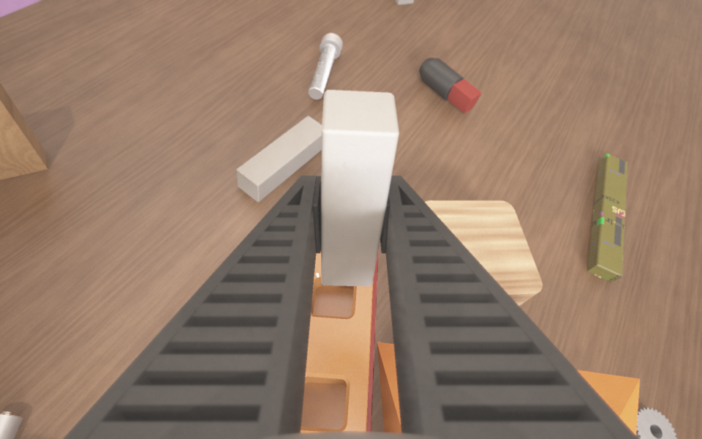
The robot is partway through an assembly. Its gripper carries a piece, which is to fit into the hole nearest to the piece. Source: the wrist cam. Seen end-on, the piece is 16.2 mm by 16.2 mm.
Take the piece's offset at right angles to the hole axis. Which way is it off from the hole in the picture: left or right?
Right
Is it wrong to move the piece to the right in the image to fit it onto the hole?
Yes
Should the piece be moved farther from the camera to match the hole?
Yes
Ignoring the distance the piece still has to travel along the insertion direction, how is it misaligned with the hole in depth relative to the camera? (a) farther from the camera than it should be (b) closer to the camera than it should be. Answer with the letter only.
b
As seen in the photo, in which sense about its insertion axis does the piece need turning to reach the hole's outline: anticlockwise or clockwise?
clockwise
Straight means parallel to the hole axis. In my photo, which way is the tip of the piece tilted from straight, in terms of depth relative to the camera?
Toward the camera
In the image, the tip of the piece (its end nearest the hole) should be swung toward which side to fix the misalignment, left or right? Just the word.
right
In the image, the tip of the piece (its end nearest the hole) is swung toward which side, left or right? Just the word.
left
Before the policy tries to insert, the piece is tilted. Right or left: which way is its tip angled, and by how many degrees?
Left, 3 degrees
